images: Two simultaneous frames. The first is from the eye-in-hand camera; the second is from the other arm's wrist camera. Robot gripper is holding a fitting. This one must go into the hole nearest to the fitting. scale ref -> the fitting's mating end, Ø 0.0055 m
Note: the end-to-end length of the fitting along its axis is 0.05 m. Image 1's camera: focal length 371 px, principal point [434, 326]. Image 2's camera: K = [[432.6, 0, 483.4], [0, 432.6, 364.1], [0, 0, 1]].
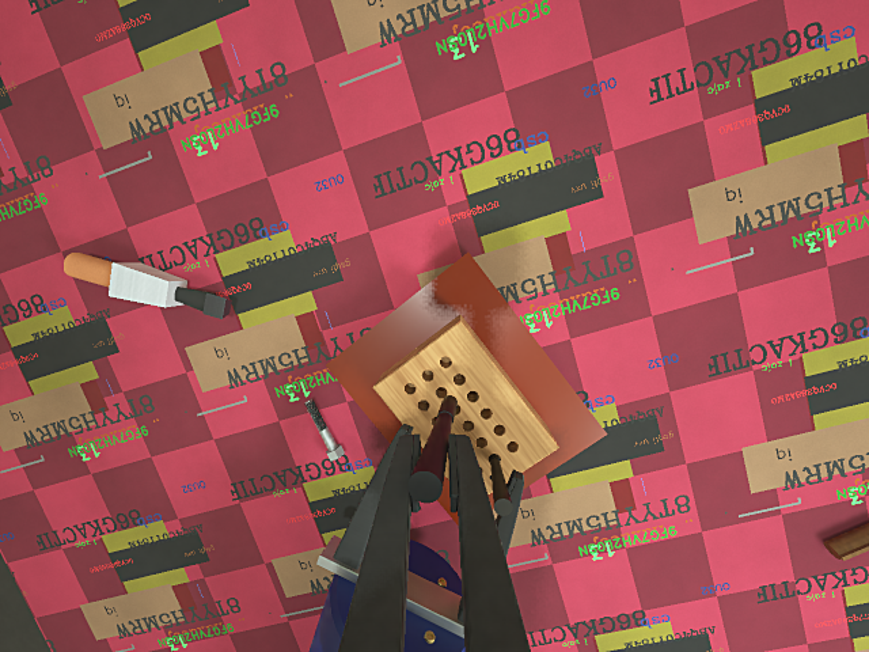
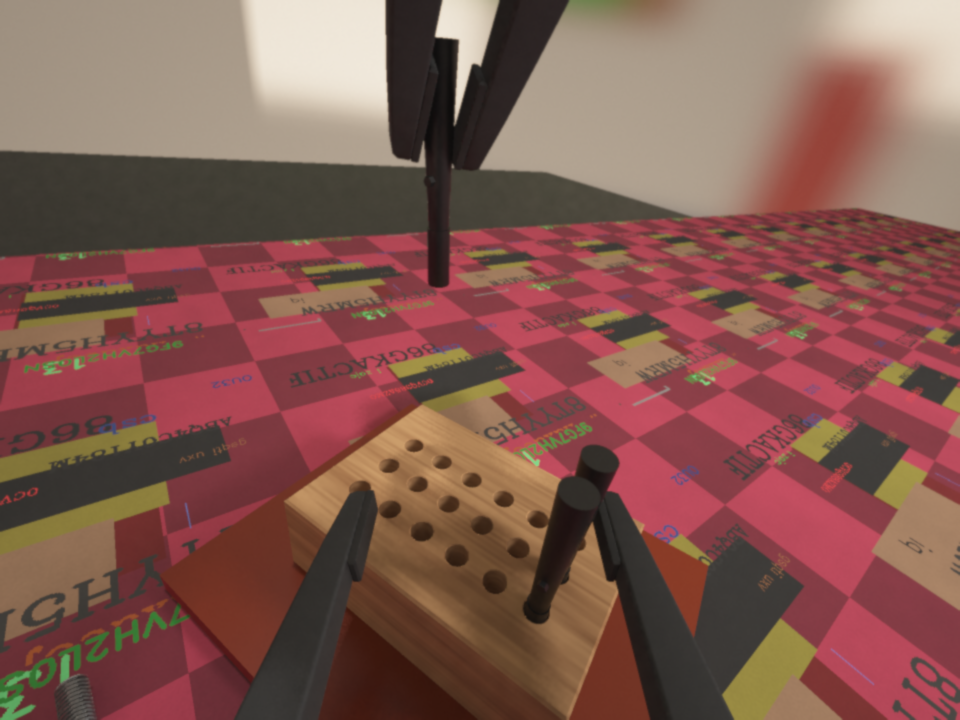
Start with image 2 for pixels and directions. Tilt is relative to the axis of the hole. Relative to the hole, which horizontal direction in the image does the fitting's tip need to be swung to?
Left
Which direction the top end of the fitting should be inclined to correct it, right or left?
It should be inclined to the right.
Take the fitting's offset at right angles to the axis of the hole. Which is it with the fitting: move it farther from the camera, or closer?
Move it closer to the camera, 0.7 mm.
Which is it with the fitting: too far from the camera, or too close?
Too far from the camera, 0.7 mm.
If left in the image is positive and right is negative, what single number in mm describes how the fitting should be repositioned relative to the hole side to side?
+3.5 mm
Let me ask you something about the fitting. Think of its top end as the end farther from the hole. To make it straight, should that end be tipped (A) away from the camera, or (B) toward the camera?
A
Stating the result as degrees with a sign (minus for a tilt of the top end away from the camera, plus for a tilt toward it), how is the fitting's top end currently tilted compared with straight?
+2°
